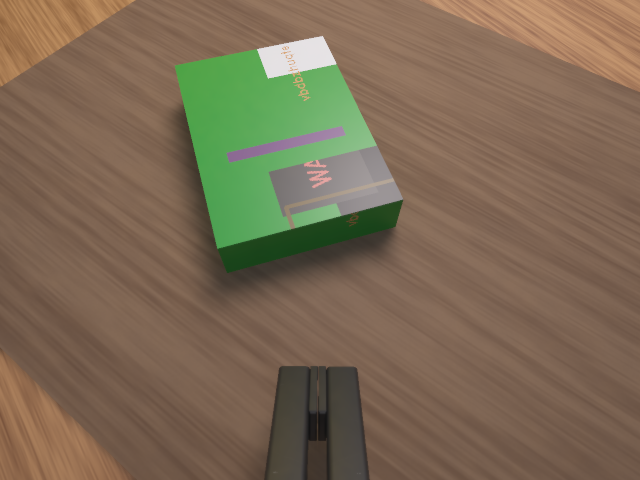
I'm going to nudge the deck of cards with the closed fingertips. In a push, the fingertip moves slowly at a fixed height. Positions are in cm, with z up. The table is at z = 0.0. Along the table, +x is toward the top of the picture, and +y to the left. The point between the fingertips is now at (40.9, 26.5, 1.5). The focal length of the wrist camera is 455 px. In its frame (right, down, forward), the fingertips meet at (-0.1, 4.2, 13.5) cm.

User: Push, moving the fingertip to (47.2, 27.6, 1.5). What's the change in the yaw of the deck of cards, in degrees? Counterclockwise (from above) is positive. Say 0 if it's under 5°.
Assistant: 0
